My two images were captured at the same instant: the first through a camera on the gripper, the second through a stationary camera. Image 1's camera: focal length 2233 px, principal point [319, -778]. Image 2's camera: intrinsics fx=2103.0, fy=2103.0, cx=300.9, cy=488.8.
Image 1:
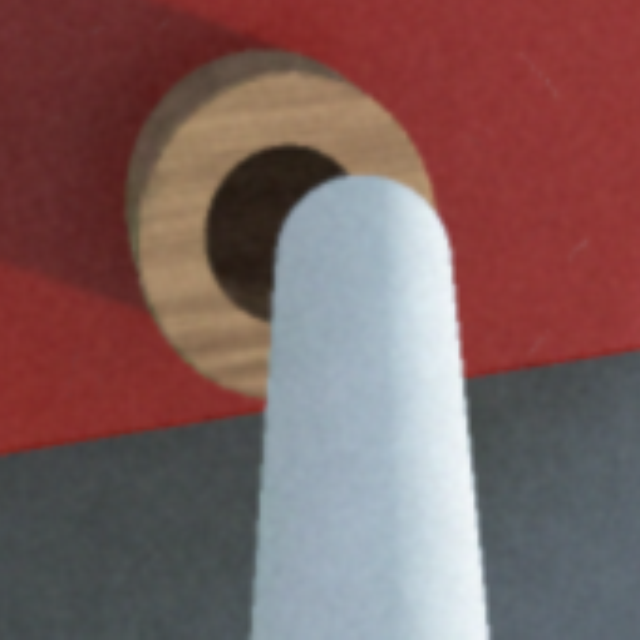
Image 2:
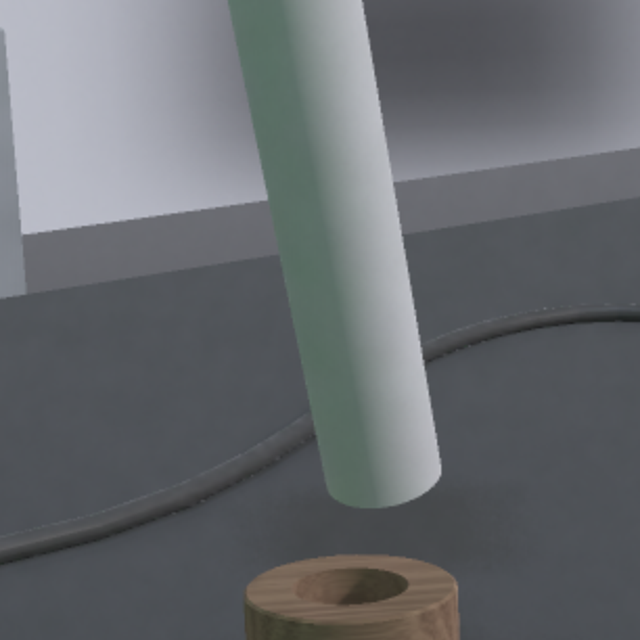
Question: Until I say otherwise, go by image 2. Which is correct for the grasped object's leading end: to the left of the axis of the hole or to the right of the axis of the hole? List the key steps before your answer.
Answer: Leading end at [383, 476], hole at [350, 586]
Gap along the axis ≈ 14.0 mm
Pushed straight in, it lands at [388, 584]
Its miss has a component of 38.1 px to the right
Scale that way ≈ 8.01 px/mm
Offset = 38.1 / 8.01 = 4.8 mm
Final answer: right
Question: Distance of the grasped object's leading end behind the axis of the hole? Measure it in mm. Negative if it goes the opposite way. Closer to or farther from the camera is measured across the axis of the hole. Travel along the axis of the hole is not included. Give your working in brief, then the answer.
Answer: Leading end at [383, 476], hole at [350, 586]
Gap along the axis ≈ 14.0 mm
Pushed straight in, it lands at [388, 584]
Its miss has a component of 0.1 px toward the viewer
Scale that way ≈ 2.51 px/mm
Offset = 0.1 / 2.51 = 0.0 mm
Final answer: 0.0
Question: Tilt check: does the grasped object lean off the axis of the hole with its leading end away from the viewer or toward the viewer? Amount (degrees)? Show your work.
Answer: If it were straight, the grasped object would be seen about 75° from end-on
It's seen about 59° from end-on
Its tail end leans 75 - 59 = 16° toward the viewer, so its leading end points away from the viewer
Final answer: away, 16 degrees
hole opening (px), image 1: [287, 233]
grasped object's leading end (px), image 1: [363, 261]
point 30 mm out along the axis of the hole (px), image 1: [329, 299]
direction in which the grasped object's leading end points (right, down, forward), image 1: [0.01, -0.01, 1.00]
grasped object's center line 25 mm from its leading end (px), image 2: [350, 296]
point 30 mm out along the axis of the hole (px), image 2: [339, 350]
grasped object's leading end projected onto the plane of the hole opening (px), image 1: [341, 232]
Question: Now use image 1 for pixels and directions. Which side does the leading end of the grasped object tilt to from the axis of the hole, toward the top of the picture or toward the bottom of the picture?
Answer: up
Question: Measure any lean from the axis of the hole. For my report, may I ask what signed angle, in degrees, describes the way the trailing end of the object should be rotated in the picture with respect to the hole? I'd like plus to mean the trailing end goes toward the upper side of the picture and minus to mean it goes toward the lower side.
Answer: +16°
